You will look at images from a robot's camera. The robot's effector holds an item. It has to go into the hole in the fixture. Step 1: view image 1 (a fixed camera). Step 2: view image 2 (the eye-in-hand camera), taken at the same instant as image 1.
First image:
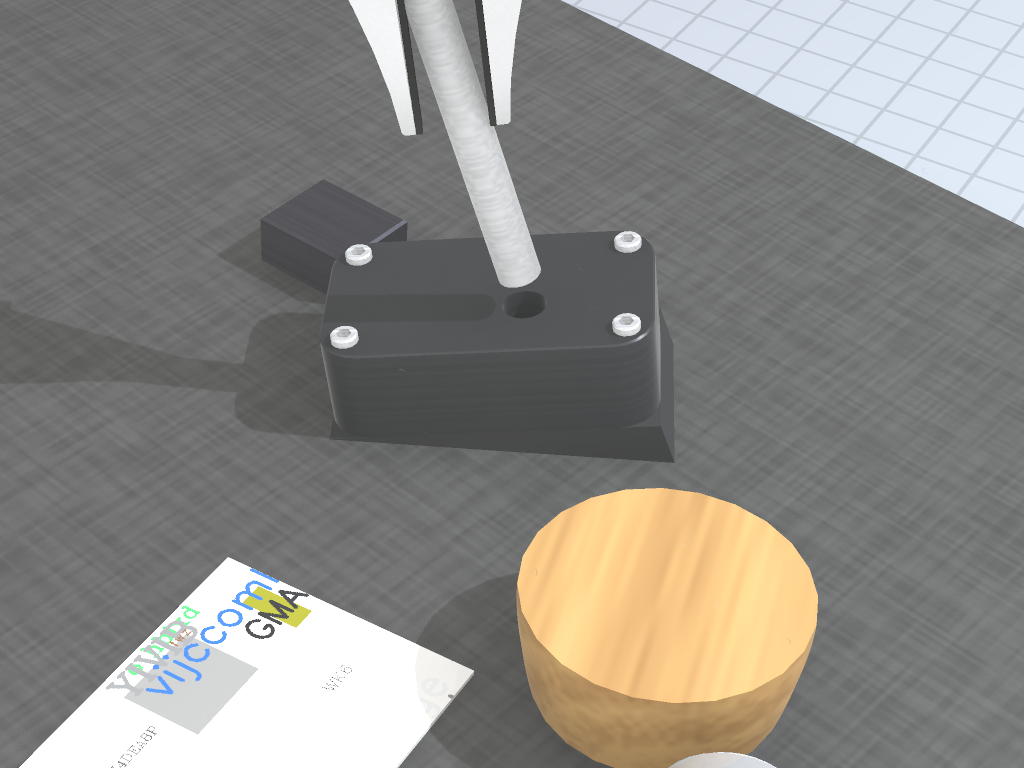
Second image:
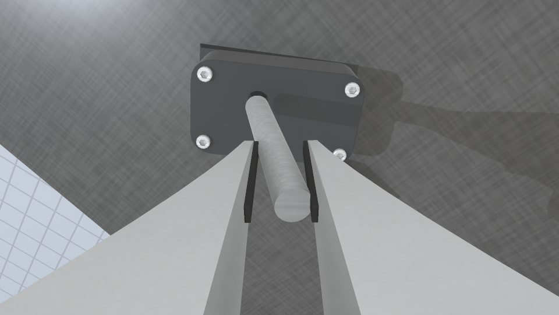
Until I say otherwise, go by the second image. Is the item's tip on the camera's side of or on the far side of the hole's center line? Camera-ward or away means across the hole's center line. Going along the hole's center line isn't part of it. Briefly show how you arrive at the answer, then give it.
The second image: tip at [257, 106], hole at [257, 102]
The first image: tip at [519, 274], hole at [524, 304]
Let g be the gap along the axis, d the offset away from the second image's camera, and s the offset to the right in the second image
s ≈ 0.1 mm
In the second image it looks 1.7 mm out along the axis: 0.3 g + 0.96 d = 1.7
In the first image it looks 6.1 mm out along the axis: 0.8 g + 0.59 d + 0.12 s = 6.1
Solving: g = 8.2 mm, d = -0.8 mm
Answer: camera's side
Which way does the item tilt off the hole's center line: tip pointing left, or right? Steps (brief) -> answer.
Tip at [257, 106]
50 mm back along its center line: [281, 171]
If it were straight, that would be at [246, 168]
The difference has a component of 35.1 px right
At about 4.01 px/mm, that's 35.1 / 4.01 = 8.8 mm
Its back end leans asin(8.8 / 50) = 10° that way, so its tip points left
Answer: left
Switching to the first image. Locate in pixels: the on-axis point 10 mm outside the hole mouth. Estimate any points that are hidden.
[519, 264]
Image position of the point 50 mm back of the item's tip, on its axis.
[447, 59]
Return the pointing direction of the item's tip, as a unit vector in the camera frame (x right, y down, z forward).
[0.27, 0.75, 0.60]
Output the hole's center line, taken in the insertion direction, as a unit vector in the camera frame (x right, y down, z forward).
[0.09, 0.77, 0.63]
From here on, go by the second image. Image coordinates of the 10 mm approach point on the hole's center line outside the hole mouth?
[256, 110]
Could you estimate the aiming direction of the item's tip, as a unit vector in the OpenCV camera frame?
[-0.17, -0.45, 0.88]
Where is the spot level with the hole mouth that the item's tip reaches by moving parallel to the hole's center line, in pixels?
[258, 100]
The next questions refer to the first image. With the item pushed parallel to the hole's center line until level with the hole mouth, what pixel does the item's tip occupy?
[523, 306]
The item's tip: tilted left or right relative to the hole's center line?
right
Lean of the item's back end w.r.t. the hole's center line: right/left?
left
